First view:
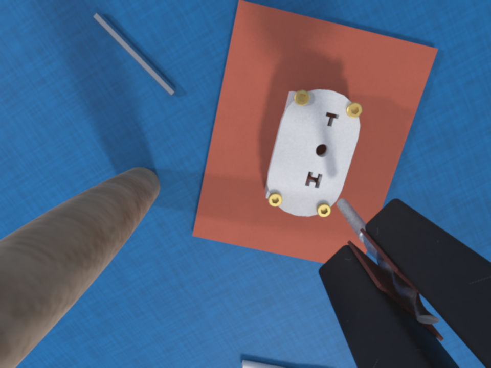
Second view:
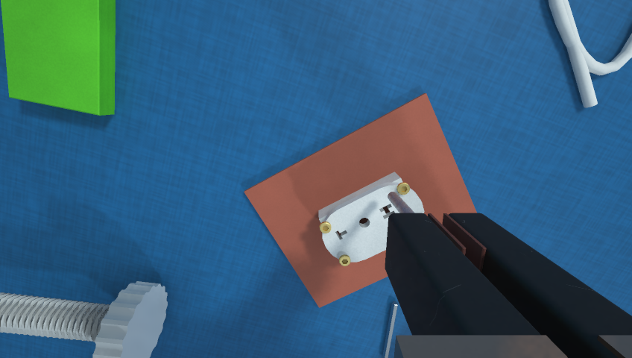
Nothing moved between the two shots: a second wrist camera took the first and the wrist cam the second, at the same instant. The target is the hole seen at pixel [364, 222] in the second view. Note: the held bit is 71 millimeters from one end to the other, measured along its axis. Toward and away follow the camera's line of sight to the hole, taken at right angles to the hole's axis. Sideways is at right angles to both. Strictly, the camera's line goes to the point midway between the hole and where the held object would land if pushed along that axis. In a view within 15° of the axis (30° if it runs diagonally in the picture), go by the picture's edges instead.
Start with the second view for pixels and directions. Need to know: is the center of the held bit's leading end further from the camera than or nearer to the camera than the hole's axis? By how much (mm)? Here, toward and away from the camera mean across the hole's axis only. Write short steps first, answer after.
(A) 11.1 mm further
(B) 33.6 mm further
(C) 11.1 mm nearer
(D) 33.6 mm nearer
The second view: leading end at [392, 195], hole at [364, 222]
The first view: leading end at [342, 203], hole at [322, 150]
Let g be the gap along the axis, d the offset away from the second view's camera, and s the offset to the right in the second view
s ≈ 18.5 mm
In the second view it looks -7.4 mm out along the axis: 0.44 g + 0.89 d - 0.12 s = -7.4
In the first view it looks 19.9 mm out along the axis: 0.27 g - 0.88 d + 0.39 s = 19.9
Solving: g = 10.7 mm, d = -11.1 mm
Final answer: C
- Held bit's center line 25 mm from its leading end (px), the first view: [360, 228]
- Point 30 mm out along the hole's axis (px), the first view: [341, 164]
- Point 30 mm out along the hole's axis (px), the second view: [375, 252]
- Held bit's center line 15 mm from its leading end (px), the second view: [402, 207]
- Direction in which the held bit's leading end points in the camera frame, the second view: [-0.03, -0.28, 0.96]
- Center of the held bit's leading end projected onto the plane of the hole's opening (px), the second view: [386, 188]
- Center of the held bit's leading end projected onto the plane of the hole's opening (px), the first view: [335, 195]
